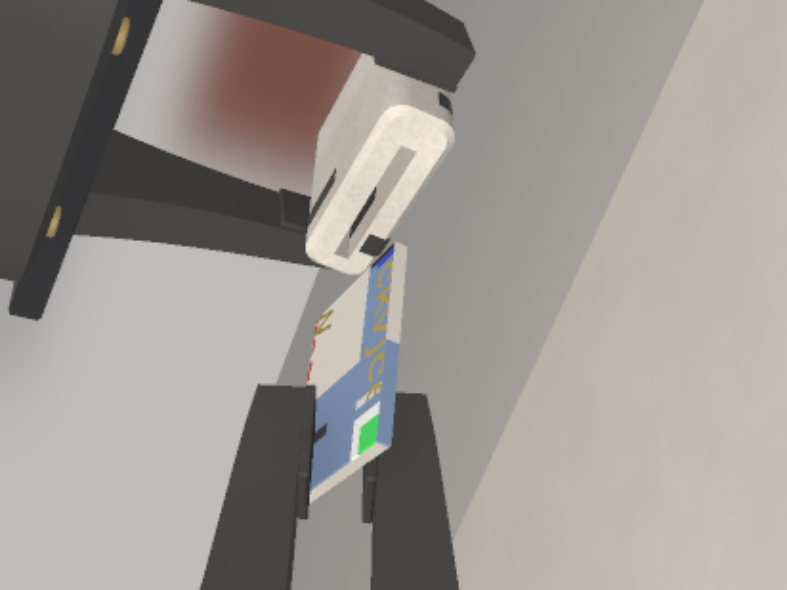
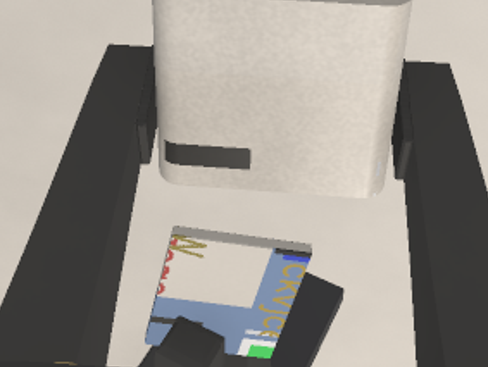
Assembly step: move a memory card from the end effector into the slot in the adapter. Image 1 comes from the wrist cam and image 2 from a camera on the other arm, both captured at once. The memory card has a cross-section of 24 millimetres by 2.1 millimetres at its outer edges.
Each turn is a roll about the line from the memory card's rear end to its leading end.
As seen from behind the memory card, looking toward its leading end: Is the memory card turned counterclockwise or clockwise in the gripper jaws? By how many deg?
Clockwise, 27 deg

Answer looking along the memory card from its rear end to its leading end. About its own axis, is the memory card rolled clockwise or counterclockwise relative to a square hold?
Clockwise

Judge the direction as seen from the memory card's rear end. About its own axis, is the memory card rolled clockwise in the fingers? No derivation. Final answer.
Yes

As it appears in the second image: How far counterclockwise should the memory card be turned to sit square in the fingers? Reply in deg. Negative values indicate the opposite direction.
-27
